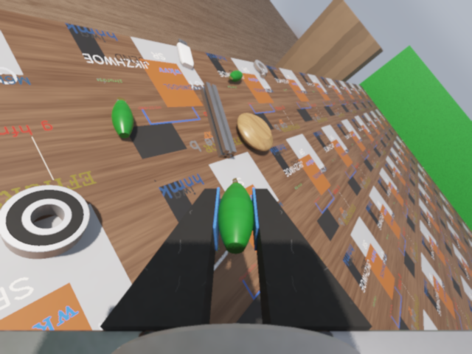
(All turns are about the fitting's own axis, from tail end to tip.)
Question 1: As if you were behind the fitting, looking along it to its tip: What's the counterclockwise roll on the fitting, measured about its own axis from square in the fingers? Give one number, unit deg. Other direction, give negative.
18

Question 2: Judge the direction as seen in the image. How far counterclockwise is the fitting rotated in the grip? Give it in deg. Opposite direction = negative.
18

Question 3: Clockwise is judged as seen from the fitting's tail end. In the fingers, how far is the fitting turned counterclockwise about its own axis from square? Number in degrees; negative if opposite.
18
